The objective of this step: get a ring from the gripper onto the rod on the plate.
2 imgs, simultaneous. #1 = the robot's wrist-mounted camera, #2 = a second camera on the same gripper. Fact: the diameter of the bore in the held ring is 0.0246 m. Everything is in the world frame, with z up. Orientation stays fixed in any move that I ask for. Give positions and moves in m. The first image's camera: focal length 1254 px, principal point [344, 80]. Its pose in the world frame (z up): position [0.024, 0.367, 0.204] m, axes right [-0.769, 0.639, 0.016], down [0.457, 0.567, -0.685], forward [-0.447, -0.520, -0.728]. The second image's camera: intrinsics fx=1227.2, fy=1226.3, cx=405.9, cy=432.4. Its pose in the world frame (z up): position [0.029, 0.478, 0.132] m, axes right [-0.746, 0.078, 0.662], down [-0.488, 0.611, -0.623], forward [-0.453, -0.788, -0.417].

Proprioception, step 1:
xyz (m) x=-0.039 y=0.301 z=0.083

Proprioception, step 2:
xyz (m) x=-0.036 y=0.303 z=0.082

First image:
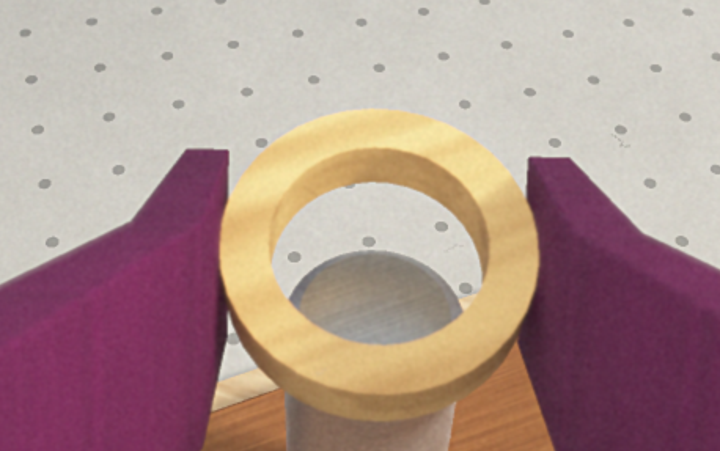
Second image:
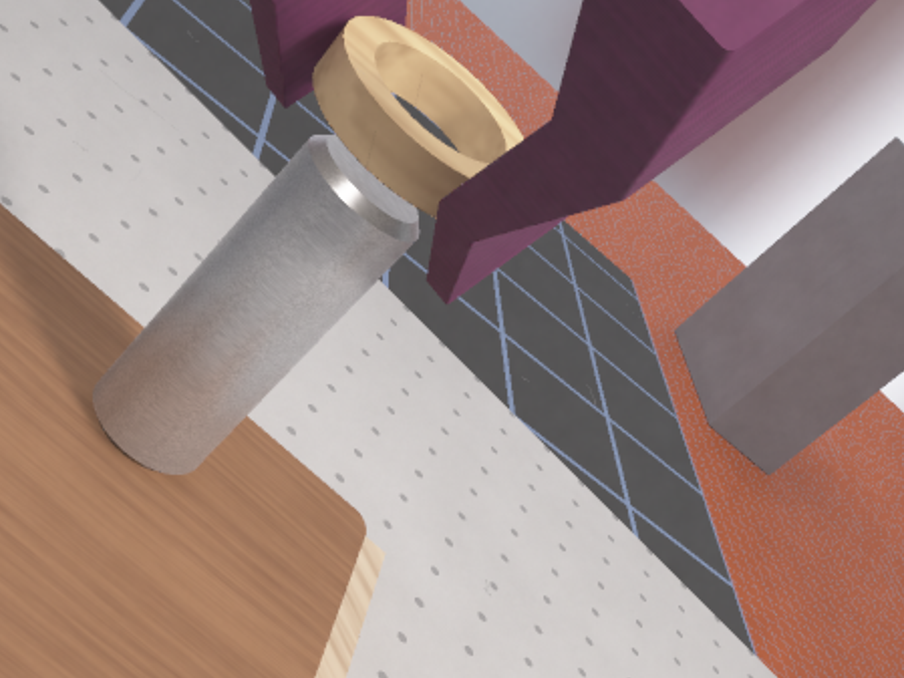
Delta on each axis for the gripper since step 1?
x=0.003 y=0.002 z=-0.001

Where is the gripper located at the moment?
x=-0.036 y=0.303 z=0.082

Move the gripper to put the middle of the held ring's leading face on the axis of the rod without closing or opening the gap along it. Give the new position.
x=-0.036 y=0.304 z=0.082
